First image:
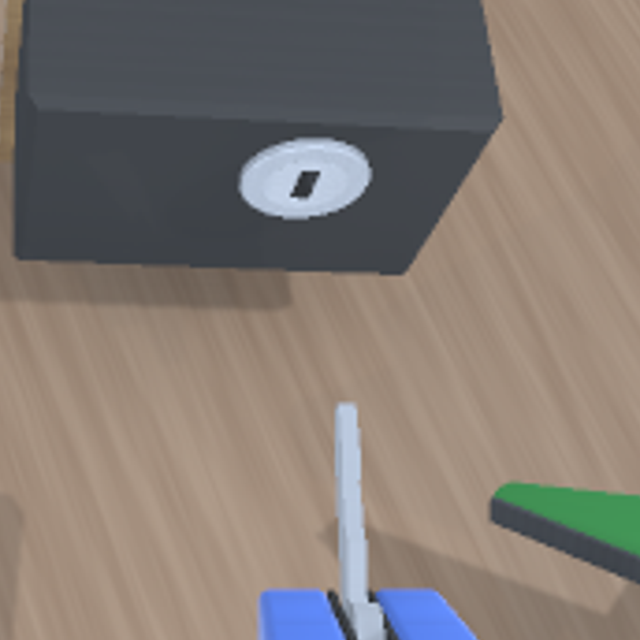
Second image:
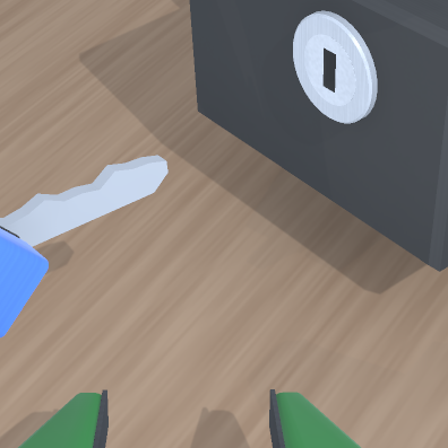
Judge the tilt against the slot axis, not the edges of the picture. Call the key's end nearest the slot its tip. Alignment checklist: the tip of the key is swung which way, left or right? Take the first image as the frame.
right
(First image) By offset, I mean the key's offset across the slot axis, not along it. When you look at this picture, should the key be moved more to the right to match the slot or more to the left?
left
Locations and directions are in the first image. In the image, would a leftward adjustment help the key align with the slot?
Yes
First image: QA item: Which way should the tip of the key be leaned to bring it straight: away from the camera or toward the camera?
The tip should be leaned 2° toward the camera.
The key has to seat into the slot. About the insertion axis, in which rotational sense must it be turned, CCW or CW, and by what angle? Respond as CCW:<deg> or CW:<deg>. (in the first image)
CW:6
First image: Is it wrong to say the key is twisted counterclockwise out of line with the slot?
No
